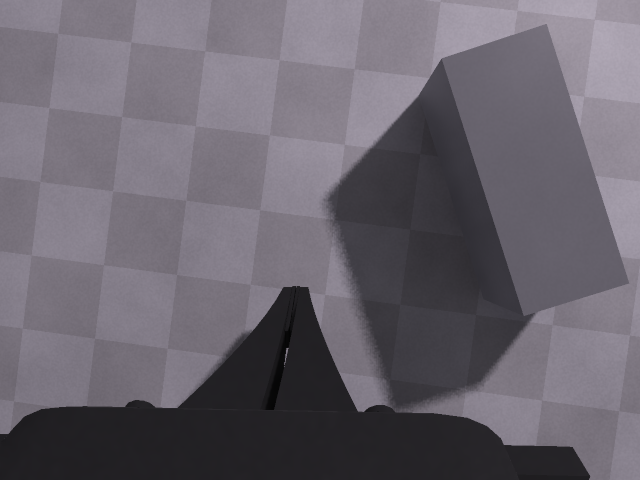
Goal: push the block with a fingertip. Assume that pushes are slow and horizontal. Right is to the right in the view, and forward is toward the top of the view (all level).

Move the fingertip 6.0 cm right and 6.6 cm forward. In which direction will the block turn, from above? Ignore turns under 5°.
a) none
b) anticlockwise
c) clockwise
c

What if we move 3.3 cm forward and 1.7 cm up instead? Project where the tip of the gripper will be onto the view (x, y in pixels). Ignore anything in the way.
(290, 171)

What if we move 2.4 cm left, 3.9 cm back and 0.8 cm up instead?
(206, 439)
